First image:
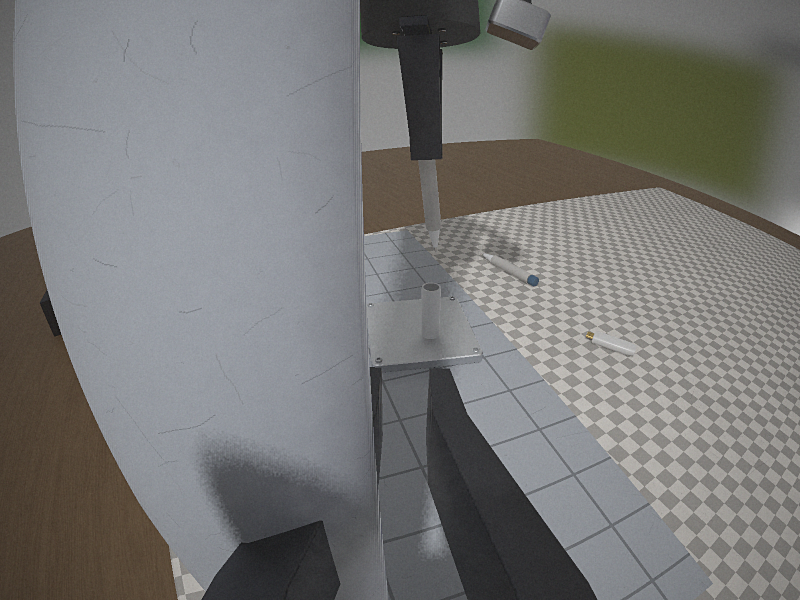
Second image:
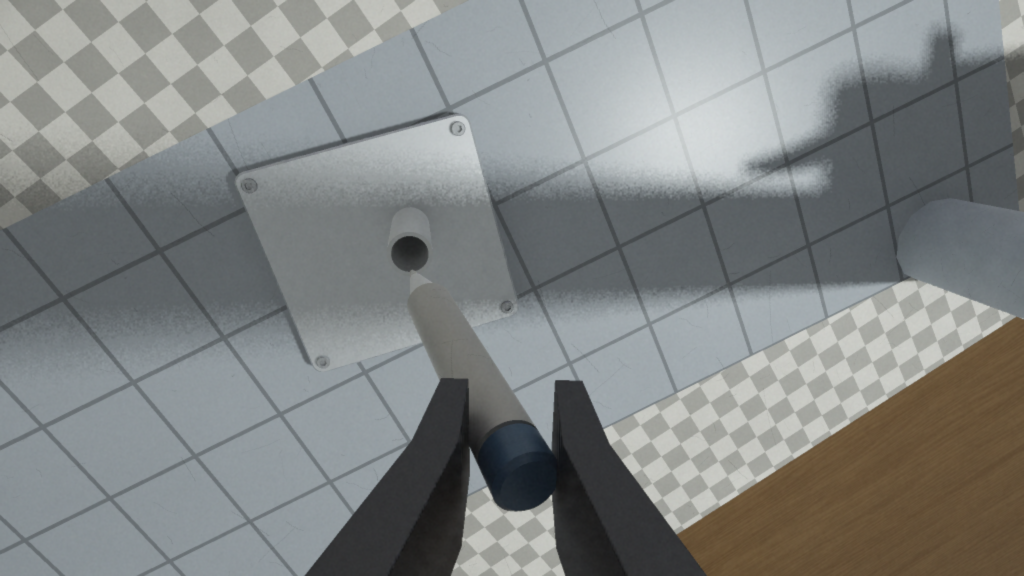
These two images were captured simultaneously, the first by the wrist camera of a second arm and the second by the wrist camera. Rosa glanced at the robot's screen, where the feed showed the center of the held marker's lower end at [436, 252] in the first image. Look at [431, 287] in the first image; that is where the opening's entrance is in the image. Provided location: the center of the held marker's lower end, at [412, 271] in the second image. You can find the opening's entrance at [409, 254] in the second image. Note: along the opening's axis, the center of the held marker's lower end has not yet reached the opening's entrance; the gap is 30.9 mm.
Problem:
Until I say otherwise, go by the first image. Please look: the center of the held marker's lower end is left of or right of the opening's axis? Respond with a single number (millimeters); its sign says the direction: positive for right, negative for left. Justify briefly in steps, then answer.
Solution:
Leading end at [436, 252], opening at [431, 287]
Gap along the axis ≈ 30.9 mm
Pushed straight in, it lands at [435, 287]
Its miss has a component of 3.8 px right
Scale that way ≈ 1.26 px/mm
Offset = 3.8 / 1.26 = 3.0 mm
=> 3.0
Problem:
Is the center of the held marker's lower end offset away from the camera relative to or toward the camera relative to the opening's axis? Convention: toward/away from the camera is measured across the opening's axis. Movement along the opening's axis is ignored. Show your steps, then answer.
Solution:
The first image: leading end at [436, 252], opening at [431, 287]
The second image: leading end at [412, 271], opening at [409, 254]
Let g be the gap along the axis, d the offset away from the first image's camera, and s the offset to the right in the first image
s ≈ 3.0 mm
In the first image it looks 26.5 mm out along the axis: 0.87 g + 0.48 d = 26.5
In the second image it looks 0.7 mm across the axis (right is positive): -0.99 d - 0.12 s = 0.7
Solving: g = 31.1 mm, d = -1.1 mm
=> toward
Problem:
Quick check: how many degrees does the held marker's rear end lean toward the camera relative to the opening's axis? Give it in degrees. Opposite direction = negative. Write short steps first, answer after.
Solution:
If it were straight, the held marker would be seen about 66° from end-on
It's seen about 55° from end-on
Its rear end leans 66 - 55 = 11° toward the camera, so its leading end points away from the camera
=> 11
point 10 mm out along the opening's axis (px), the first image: [431, 275]
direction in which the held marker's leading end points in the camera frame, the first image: [0.12, 0.74, 0.66]
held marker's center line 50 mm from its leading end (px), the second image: [458, 356]
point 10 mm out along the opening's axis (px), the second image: [409, 262]
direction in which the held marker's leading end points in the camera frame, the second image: [-0.35, -0.39, 0.85]
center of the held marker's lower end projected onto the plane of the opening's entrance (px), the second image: [412, 245]
